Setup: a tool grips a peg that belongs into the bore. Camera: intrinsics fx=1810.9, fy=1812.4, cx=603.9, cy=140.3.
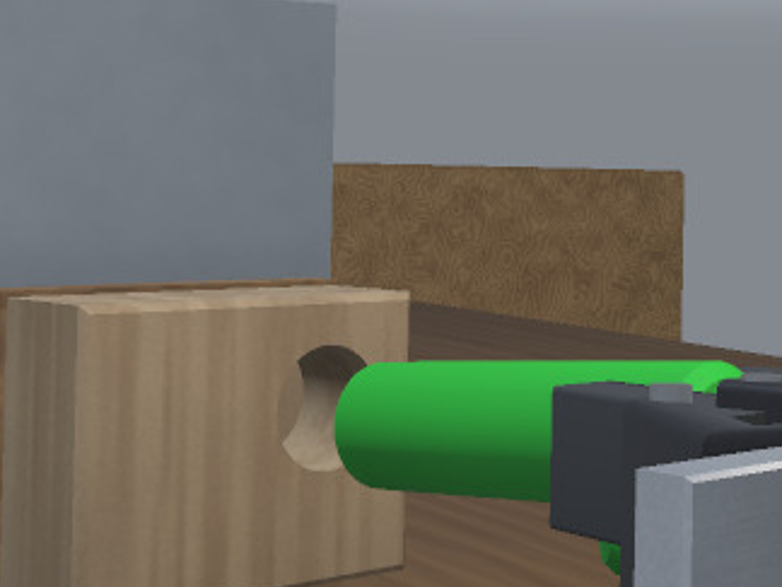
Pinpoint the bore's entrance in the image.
[328, 408]
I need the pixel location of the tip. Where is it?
[376, 424]
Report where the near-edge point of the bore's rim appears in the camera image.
[278, 399]
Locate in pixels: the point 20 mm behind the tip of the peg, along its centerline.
[464, 428]
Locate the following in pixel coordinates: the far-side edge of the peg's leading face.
[414, 430]
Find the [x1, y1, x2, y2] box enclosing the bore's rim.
[277, 345, 377, 471]
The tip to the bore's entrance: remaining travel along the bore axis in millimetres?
12 mm
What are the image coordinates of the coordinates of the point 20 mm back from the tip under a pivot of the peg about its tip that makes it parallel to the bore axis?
[467, 440]
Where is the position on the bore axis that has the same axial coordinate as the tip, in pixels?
[380, 416]
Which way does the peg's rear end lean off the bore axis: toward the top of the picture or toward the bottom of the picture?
Up
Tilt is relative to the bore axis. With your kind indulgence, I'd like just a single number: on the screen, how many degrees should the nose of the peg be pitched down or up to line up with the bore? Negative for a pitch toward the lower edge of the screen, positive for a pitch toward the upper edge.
+4°
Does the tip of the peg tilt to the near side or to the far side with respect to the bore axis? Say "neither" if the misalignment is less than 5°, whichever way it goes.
neither
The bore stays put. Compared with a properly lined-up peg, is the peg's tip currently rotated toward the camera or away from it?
The tip is rotated 3° away from the camera.
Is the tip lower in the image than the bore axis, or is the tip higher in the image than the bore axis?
Lower
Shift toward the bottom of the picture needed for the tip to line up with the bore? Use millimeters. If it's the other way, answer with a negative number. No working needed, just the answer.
-1
